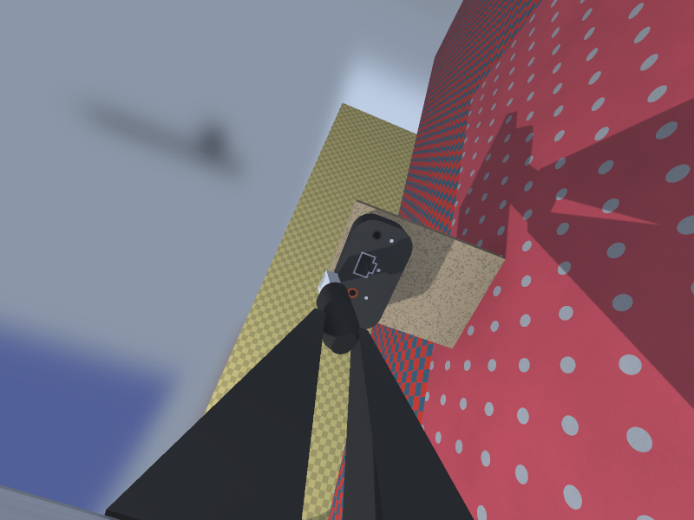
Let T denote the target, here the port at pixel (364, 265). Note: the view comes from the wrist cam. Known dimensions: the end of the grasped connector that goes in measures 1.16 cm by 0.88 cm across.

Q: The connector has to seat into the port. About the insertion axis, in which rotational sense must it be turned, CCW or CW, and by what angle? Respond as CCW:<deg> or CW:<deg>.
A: CCW:5

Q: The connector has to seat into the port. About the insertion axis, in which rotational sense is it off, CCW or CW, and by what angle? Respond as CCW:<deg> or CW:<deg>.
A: CW:5

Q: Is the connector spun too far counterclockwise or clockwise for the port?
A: Clockwise

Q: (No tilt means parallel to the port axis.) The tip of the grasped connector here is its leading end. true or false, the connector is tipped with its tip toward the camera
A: true

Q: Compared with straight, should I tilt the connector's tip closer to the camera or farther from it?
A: Farther from the camera.

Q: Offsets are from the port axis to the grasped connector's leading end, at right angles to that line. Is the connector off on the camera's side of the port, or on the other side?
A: the other side

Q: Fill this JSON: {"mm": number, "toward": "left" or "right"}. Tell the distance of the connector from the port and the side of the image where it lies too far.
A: {"mm": 20, "toward": "left"}

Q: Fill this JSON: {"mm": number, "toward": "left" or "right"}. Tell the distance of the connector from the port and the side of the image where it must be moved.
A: {"mm": 20, "toward": "right"}

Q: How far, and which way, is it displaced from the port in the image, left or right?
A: 20 mm left

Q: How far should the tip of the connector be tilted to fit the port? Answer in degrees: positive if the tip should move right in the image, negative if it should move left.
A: +13°
